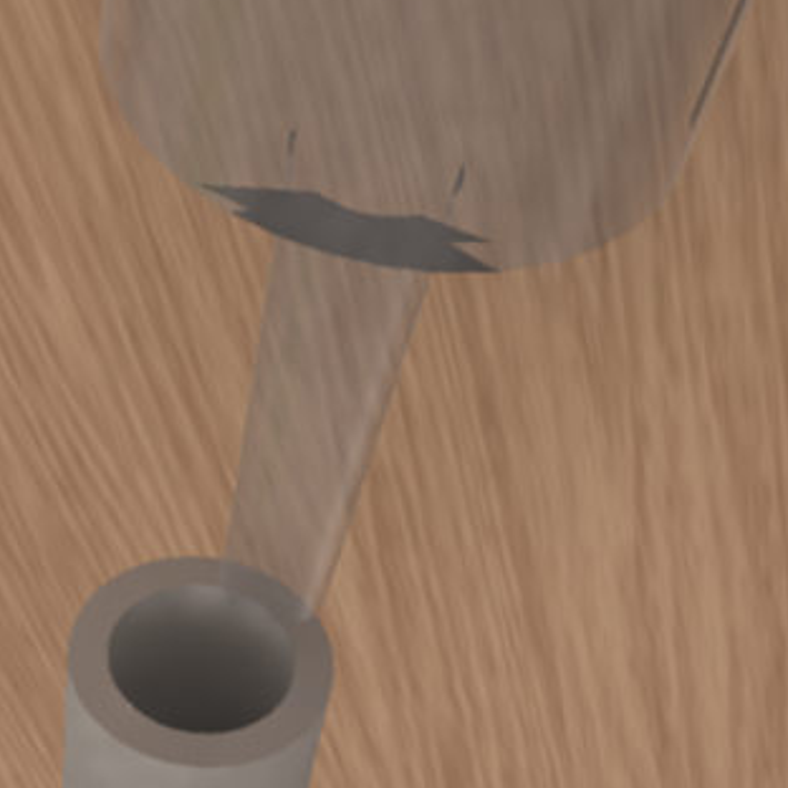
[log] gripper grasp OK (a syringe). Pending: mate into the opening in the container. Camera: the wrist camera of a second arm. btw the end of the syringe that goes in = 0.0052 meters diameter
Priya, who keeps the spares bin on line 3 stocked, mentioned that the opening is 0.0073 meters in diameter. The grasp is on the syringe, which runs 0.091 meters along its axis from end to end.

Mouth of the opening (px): [201, 657]
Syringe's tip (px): [274, 581]
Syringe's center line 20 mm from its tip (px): [378, 149]
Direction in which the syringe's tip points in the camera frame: [-0.12, 0.56, 0.82]
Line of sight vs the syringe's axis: 40°
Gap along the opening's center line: 2.1 mm
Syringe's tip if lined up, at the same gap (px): [206, 623]
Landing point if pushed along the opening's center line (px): [268, 616]
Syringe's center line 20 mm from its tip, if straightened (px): [355, 134]
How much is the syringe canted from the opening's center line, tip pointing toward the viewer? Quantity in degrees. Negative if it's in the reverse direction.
-2
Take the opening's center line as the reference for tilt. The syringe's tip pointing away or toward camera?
away
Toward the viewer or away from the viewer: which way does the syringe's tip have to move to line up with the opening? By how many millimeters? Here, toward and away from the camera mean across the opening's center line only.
Toward, 2.6 mm
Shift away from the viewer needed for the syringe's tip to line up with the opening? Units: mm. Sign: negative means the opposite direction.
-2.6
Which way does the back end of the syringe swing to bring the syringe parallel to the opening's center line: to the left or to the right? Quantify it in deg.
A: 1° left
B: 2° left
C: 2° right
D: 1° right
B
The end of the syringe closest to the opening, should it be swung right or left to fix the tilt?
It should be swung right.
